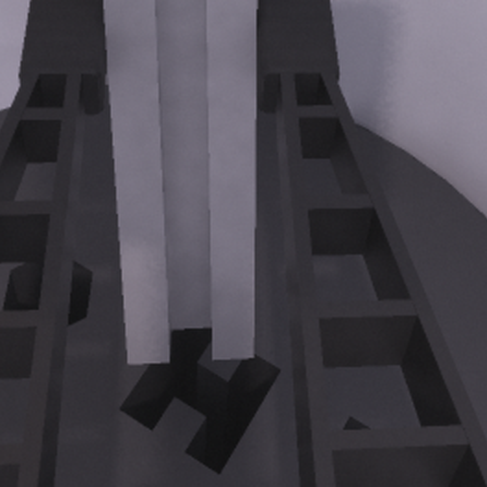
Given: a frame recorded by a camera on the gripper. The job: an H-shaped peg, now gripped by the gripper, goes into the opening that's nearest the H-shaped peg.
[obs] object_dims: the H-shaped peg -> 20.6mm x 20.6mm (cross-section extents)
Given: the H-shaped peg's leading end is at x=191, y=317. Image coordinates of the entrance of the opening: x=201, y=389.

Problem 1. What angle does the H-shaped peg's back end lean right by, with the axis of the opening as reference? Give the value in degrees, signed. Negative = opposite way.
-2
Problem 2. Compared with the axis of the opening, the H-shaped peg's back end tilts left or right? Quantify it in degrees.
2 deg left
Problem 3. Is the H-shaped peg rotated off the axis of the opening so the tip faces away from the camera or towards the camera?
Towards
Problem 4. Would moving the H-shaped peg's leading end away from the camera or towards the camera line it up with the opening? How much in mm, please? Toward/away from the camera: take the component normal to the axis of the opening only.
6.6 mm towards
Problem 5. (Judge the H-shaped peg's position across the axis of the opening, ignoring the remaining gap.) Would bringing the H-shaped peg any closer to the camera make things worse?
No
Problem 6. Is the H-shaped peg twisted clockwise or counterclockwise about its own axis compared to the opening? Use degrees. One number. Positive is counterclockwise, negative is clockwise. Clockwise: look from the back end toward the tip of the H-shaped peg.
34
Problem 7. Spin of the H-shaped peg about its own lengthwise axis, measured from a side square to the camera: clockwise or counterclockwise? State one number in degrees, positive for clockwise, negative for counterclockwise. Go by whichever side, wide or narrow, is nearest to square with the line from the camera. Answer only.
1
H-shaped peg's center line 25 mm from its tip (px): x=188, y=205
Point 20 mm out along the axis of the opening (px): x=203, y=338
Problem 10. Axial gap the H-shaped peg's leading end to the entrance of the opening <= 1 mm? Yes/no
No
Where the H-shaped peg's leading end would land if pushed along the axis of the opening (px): x=191, y=353
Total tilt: 17 deg
